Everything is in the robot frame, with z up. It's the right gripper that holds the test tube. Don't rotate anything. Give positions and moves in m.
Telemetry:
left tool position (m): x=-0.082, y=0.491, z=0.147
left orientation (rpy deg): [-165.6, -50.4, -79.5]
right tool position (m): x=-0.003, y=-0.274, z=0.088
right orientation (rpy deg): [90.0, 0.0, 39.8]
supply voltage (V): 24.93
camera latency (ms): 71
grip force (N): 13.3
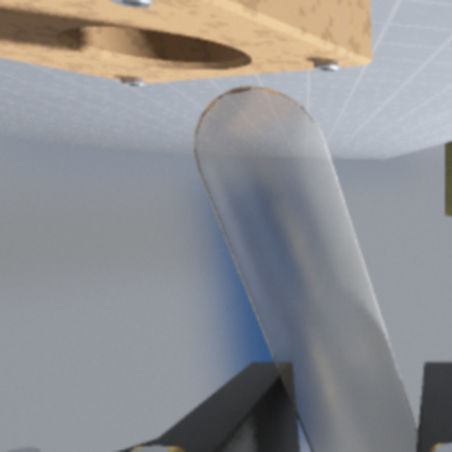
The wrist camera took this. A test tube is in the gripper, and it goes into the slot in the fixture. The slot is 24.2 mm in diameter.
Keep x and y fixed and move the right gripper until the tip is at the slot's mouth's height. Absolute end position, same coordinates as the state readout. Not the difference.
x=-0.003, y=-0.274, z=0.083

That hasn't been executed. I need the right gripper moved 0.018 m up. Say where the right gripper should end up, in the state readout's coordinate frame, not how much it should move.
x=-0.003, y=-0.274, z=0.106

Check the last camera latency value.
71 ms
